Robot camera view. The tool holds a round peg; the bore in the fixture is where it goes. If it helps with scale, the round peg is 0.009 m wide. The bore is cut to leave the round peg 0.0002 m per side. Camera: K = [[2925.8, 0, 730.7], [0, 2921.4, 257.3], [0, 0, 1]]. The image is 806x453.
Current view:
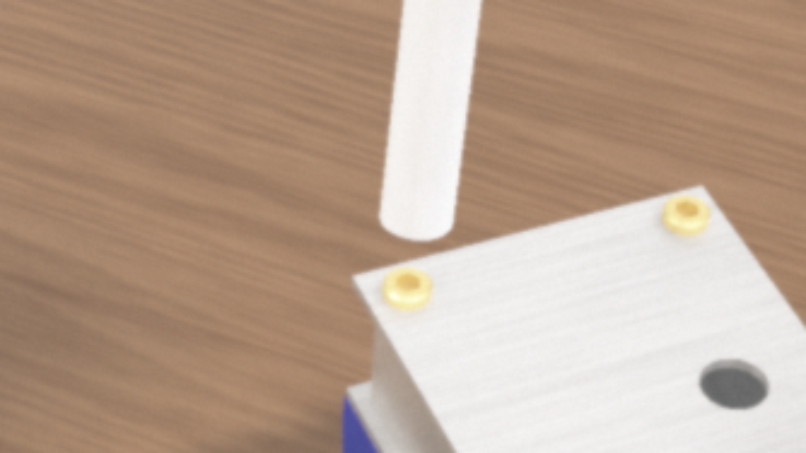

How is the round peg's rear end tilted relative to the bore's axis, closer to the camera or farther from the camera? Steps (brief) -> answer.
Tip at [416, 218]
30 mm back along its center line: [440, 16]
If it were straight, that would be at [429, 34]
The difference has a component of 21.8 px farther from the camera
At about 5.29 px/mm, that's 21.8 / 5.29 = 4.1 mm
Its rear end leans asin(4.1 / 30) = 8° that way, so its tip points closer to the camera
Answer: Farther
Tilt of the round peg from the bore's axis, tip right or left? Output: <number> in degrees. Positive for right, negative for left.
-2
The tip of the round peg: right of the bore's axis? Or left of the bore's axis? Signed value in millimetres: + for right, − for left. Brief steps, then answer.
Tip at [416, 218], bore at [734, 384]
Gap along the axis ≈ 22.1 mm
Pushed straight in, it lands at [407, 342]
Its miss has a component of 329.6 px left
Scale that way ≈ 7.62 px/mm
Offset = 329.6 / 7.62 = 43.3 mm
Answer: -43.3
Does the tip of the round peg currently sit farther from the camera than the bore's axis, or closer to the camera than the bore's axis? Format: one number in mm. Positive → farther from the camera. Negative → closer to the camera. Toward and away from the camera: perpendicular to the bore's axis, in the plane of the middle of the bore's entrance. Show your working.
Tip at [416, 218], bore at [734, 384]
Gap along the axis ≈ 22.1 mm
Pushed straight in, it lands at [407, 342]
Its miss has a component of 1.0 px farther from the camera
Scale that way ≈ 5.41 px/mm
Offset = 1.0 / 5.41 = 0.2 mm
Answer: 0.2
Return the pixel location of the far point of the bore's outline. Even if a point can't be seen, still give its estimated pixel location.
[735, 358]
